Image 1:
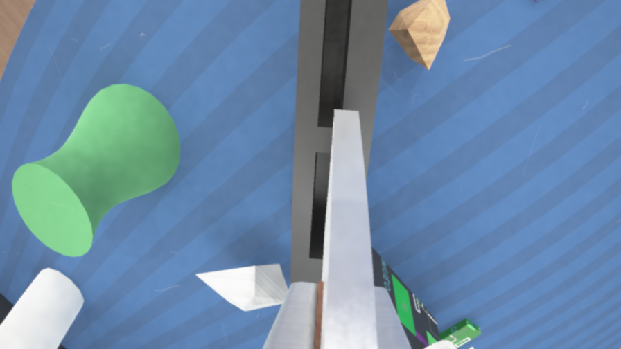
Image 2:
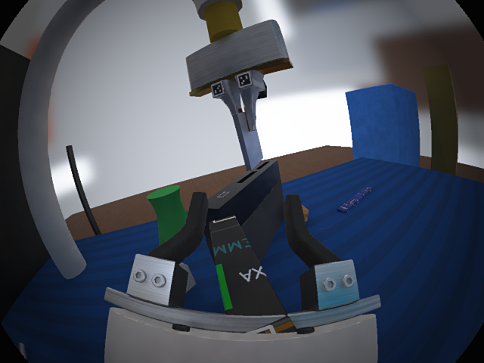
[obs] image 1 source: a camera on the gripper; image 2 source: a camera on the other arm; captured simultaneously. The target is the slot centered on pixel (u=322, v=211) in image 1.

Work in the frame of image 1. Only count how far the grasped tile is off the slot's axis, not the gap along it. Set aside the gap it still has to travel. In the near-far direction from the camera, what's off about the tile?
It's too near the camera.

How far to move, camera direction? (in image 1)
19 mm away from the camera.

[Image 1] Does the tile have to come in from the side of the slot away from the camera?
No

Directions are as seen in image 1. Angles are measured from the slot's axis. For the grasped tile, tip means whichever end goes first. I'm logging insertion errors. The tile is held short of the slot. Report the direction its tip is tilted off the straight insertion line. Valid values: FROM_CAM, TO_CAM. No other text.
TO_CAM

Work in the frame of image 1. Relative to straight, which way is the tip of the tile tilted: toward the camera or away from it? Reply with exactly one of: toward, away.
toward

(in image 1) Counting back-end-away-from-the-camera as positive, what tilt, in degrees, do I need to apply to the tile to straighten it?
-6 degrees

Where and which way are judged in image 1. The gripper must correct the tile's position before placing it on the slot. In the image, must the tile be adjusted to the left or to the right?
To the left

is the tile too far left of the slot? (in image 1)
no
